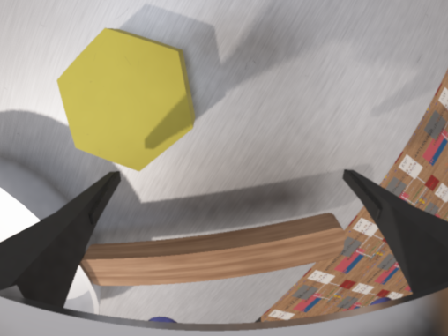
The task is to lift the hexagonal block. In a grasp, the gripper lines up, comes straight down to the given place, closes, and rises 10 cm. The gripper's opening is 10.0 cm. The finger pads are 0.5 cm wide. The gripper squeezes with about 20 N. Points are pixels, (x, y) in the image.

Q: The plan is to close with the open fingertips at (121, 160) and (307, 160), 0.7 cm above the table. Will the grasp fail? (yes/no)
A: yes
